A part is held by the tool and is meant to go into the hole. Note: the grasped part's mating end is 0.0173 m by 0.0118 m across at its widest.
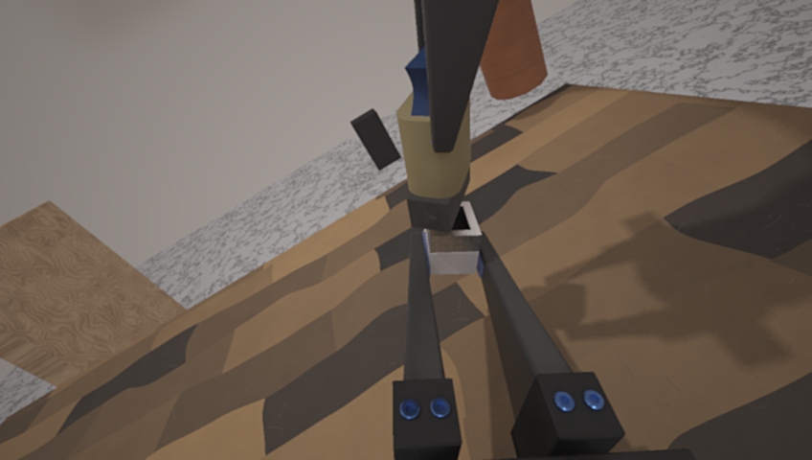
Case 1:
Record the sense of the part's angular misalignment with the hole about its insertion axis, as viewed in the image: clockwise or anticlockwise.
clockwise
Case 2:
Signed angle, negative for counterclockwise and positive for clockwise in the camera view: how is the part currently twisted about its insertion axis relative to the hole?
24°
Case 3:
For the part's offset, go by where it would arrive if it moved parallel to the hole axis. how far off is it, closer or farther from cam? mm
closer, 2.3 mm
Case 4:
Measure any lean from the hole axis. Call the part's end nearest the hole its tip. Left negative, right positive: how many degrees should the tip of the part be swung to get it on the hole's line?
-7°
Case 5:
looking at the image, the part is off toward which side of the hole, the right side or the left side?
the left side
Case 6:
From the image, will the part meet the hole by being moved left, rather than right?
No
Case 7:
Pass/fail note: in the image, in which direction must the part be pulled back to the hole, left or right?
Right
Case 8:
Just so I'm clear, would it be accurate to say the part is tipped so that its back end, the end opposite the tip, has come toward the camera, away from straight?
Yes
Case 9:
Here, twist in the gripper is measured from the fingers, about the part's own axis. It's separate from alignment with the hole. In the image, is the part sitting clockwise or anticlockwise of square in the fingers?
clockwise
